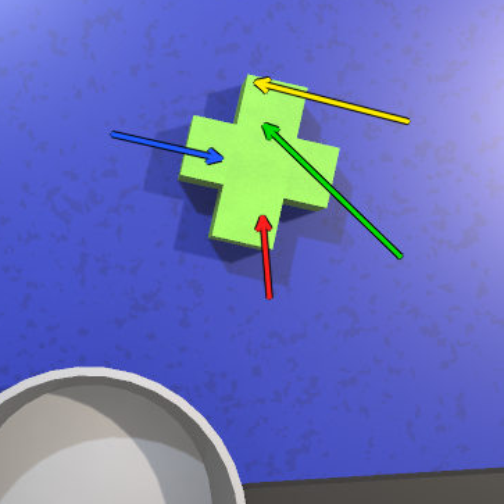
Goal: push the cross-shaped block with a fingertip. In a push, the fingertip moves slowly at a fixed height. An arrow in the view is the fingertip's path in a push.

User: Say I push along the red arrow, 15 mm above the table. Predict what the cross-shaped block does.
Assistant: It slides along with almost no turn.

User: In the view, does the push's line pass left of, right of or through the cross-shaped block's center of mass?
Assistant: Through it

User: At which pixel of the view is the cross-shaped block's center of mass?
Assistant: (256, 164)

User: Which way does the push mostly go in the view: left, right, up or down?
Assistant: up

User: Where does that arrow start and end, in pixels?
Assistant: From (269, 297) to (262, 217)
